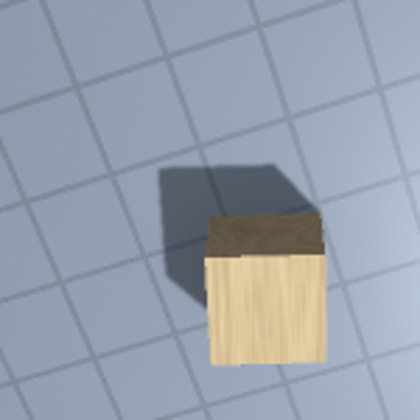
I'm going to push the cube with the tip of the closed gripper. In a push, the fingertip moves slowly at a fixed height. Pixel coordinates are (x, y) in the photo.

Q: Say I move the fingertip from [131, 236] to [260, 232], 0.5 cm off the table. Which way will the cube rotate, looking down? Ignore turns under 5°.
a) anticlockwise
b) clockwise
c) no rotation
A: b
